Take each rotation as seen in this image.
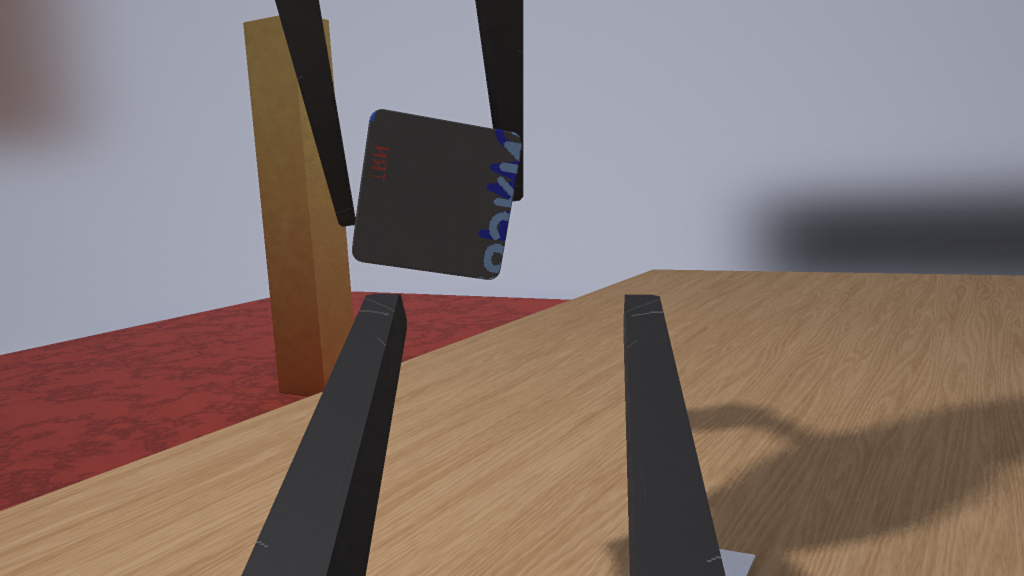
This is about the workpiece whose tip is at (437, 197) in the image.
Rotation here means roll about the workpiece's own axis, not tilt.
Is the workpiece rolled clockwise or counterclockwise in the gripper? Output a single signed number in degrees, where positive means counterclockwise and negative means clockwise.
-17
